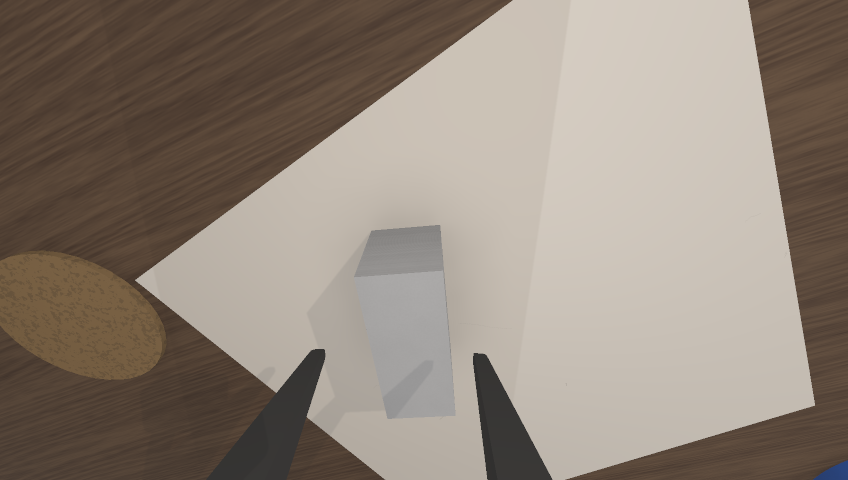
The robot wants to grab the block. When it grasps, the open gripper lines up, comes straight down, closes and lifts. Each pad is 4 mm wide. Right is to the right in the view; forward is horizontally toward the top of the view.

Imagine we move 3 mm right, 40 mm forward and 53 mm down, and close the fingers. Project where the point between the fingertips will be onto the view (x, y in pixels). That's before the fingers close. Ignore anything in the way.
(412, 210)

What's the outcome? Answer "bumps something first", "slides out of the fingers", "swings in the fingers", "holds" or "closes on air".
closes on air

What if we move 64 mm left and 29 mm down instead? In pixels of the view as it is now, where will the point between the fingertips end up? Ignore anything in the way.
(272, 305)

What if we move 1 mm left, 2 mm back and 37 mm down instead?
(404, 300)

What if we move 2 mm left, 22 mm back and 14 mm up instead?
(392, 422)

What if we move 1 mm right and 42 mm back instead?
(405, 421)

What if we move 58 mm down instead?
(408, 274)

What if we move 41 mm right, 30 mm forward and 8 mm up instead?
(517, 309)

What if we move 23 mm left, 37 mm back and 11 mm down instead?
(355, 392)
